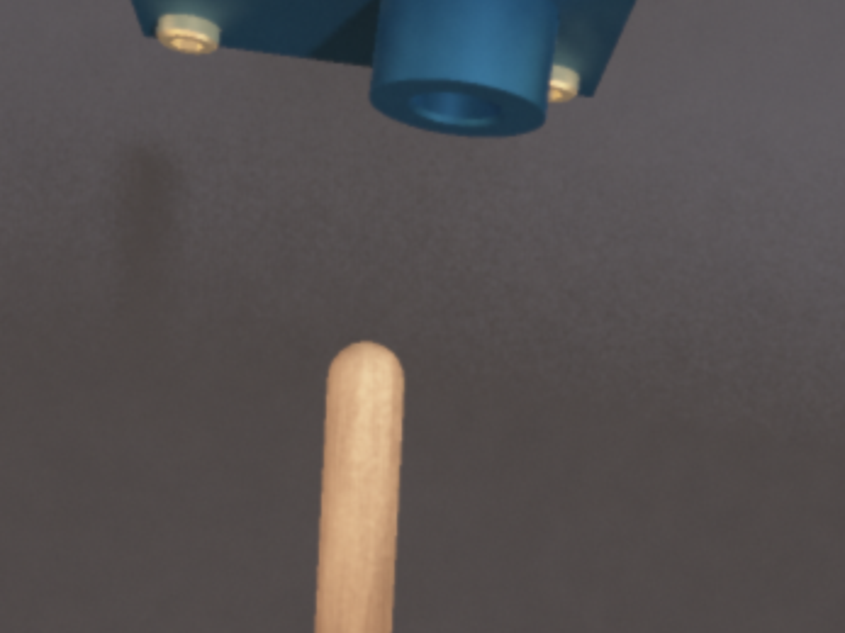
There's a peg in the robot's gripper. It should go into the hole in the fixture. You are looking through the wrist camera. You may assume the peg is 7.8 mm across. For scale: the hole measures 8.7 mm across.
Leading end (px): [367, 343]
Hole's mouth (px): [457, 109]
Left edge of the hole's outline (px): [412, 103]
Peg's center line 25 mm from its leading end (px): [355, 589]
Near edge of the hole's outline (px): [459, 95]
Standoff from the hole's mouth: 22.1 mm
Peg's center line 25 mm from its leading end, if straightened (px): [337, 587]
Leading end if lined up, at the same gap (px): [428, 338]
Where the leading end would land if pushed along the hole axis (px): [395, 124]
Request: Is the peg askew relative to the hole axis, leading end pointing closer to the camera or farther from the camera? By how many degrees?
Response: Farther, 1°
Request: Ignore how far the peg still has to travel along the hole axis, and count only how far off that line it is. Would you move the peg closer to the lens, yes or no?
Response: Yes
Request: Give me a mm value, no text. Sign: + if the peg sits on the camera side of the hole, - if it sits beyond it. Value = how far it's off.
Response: -7.5
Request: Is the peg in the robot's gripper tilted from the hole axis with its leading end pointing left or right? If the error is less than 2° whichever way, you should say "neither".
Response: Left
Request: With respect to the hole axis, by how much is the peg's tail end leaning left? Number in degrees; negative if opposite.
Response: -4
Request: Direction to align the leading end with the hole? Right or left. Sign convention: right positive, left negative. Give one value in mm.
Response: +5.9
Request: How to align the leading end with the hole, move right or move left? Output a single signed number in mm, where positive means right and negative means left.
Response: +5.9
